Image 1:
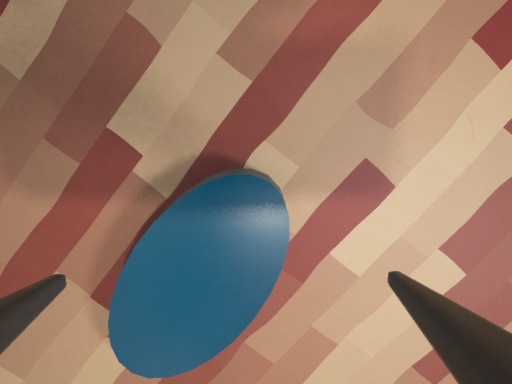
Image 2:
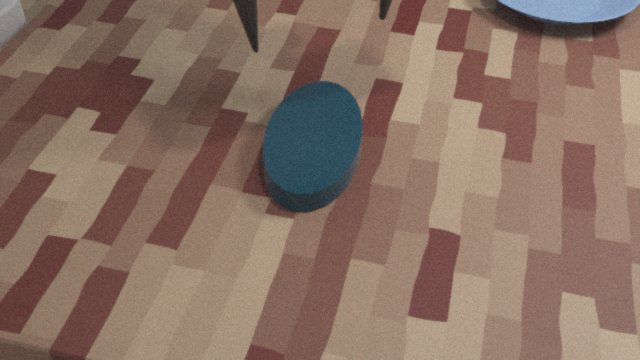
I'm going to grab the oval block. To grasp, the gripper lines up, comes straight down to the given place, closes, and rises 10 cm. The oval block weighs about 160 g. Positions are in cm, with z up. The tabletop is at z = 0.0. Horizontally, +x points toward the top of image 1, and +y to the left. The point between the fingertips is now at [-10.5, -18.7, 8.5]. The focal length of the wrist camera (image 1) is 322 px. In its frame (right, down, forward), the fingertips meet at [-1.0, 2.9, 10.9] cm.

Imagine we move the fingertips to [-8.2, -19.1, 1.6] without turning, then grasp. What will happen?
A finger catches its edge, and pushes it aside.

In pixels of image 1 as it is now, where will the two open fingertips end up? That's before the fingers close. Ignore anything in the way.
[141, 175] and [347, 173]

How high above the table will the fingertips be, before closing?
1.6 cm

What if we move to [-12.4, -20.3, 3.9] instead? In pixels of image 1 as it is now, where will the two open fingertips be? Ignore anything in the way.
[157, 268] and [378, 266]

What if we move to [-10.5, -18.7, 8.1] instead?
[72, 275] and [383, 272]

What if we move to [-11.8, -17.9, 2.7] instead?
[117, 247] and [326, 245]

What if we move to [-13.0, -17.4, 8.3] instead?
[44, 339] and [344, 336]

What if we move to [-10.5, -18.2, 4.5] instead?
[105, 237] and [342, 234]

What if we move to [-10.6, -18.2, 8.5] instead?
[52, 281] and [373, 278]

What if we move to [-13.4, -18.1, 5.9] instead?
[96, 309] and [345, 307]

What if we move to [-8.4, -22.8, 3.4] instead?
[205, 185] and [434, 183]
